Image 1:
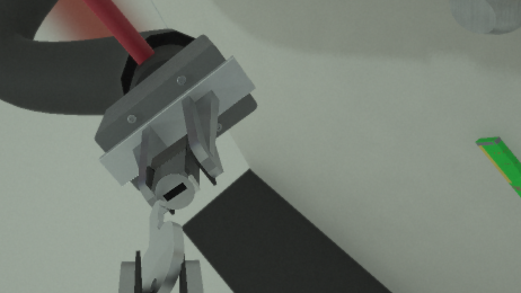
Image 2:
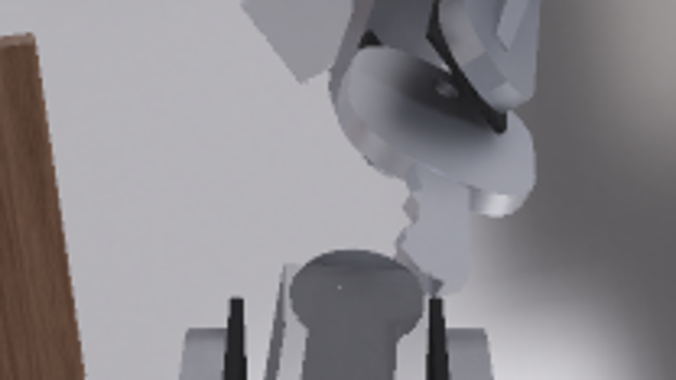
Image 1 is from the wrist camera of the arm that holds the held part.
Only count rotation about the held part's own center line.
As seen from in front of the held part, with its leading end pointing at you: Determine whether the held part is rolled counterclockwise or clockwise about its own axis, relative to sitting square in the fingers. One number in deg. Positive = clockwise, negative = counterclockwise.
-27
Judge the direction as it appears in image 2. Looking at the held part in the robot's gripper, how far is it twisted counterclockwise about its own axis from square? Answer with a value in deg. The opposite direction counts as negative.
27
